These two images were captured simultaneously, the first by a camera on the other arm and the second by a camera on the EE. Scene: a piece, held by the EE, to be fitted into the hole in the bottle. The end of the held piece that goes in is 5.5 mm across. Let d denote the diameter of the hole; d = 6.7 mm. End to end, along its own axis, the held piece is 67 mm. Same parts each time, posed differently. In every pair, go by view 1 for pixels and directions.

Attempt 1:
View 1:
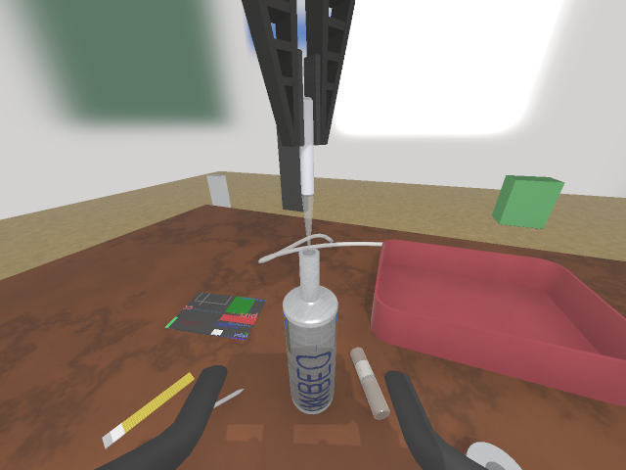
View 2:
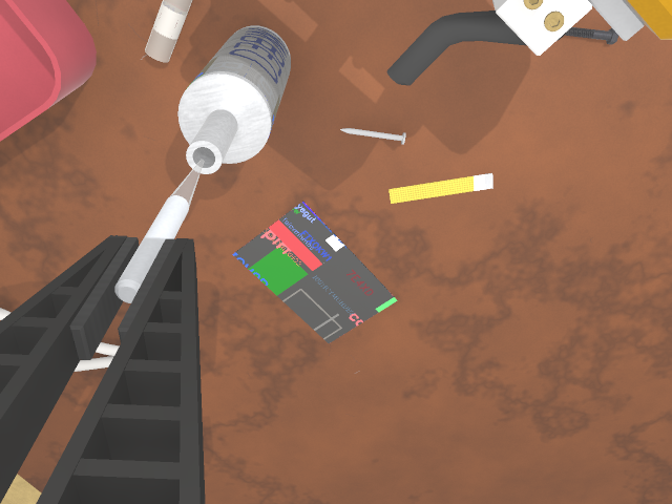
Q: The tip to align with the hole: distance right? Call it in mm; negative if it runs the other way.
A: 0
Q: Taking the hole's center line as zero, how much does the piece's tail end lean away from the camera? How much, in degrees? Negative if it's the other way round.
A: 0
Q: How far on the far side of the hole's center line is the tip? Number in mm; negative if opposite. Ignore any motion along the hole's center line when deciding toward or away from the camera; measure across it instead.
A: 0
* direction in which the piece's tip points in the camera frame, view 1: [0.01, 0.90, 0.43]
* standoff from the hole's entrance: 2 mm

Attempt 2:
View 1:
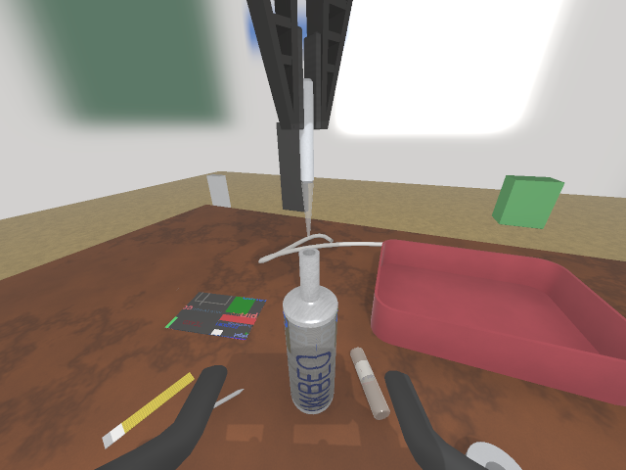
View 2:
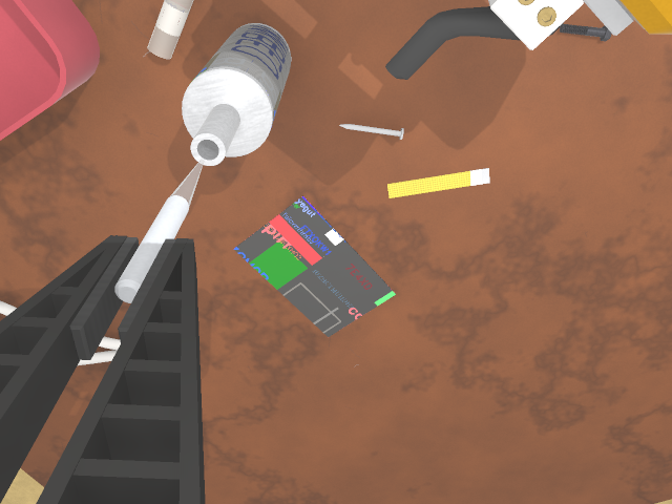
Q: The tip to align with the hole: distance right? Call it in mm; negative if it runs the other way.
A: 0
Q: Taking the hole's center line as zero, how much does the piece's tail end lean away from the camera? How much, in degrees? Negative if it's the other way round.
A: 0
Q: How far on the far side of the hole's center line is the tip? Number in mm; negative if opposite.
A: 0
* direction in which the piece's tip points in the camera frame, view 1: [0.01, 0.90, 0.43]
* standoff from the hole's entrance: 8 mm

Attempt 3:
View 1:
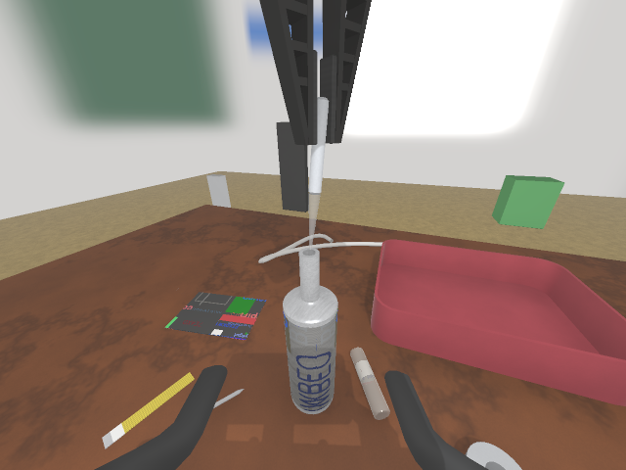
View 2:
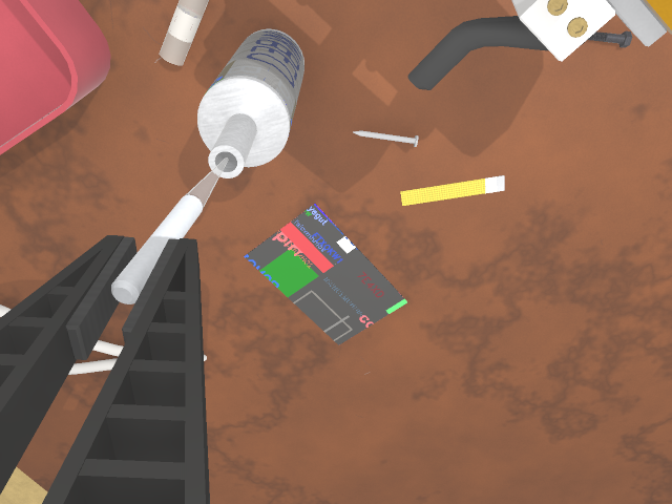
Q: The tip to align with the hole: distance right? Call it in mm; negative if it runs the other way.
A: -1
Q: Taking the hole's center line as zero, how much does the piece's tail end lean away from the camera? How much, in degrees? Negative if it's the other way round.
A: 5
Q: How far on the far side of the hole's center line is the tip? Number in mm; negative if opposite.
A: -2
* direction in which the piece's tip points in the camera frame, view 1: [-0.07, 0.94, 0.34]
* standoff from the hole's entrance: 3 mm

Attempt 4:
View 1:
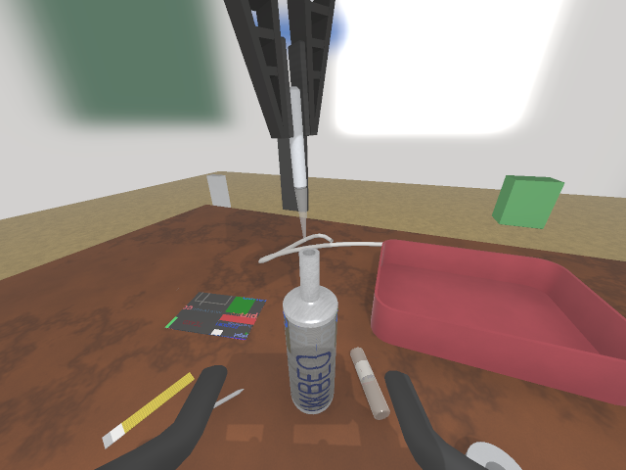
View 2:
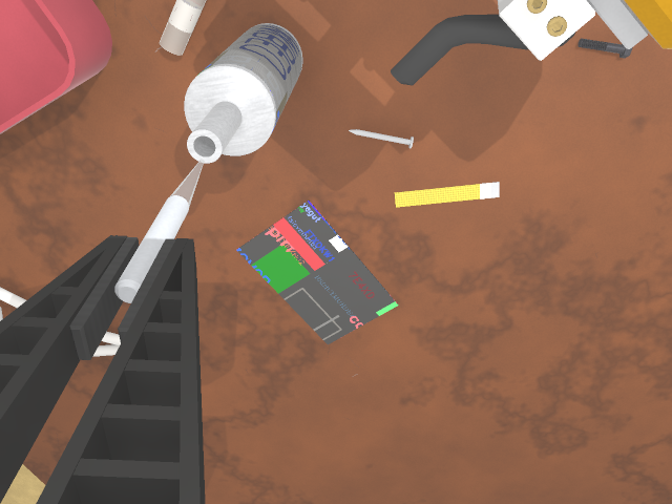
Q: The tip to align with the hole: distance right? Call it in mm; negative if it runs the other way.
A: 2
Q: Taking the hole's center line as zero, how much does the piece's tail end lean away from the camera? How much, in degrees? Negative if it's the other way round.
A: -1
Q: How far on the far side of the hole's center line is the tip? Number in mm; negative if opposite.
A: 1
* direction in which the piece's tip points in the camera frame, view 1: [0.06, 0.89, 0.45]
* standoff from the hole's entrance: 6 mm

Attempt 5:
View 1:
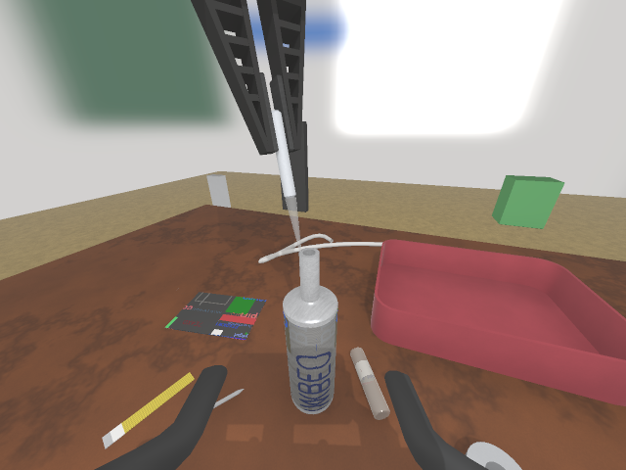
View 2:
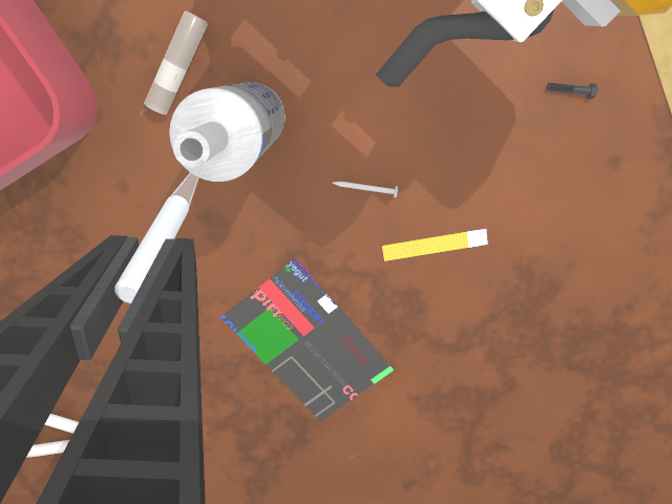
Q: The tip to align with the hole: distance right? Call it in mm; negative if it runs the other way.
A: 4
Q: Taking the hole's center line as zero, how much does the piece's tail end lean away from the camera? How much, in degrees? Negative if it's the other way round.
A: 11
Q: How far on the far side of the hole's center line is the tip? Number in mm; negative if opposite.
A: 1
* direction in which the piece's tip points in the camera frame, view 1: [0.16, 0.95, 0.25]
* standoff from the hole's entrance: 1 mm
